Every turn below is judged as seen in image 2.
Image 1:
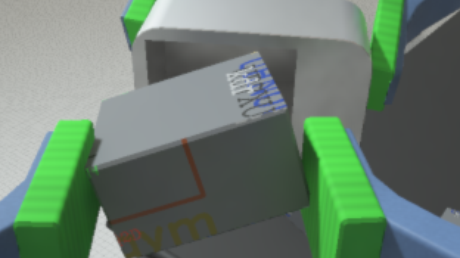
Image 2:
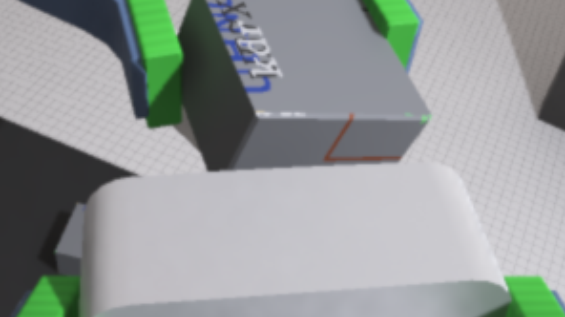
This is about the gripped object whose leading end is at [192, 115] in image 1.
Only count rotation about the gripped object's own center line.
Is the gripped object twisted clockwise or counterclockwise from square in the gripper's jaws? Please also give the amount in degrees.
clockwise, 17°

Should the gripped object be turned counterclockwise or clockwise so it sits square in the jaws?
counterclockwise

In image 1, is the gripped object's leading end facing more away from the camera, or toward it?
away
